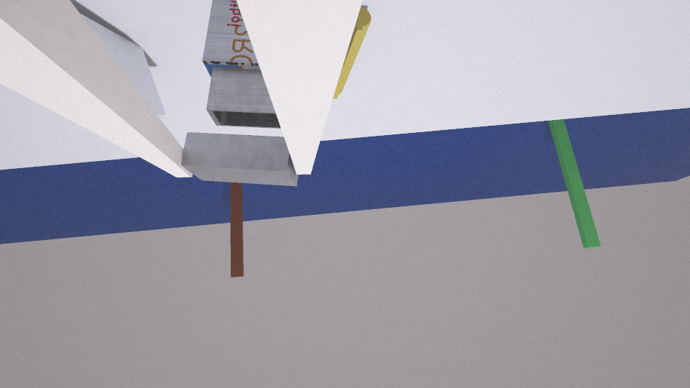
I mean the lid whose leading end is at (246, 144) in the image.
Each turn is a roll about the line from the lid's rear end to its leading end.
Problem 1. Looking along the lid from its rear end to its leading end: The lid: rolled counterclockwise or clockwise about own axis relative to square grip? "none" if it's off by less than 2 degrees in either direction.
counterclockwise
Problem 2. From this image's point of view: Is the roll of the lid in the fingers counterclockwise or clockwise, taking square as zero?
counterclockwise
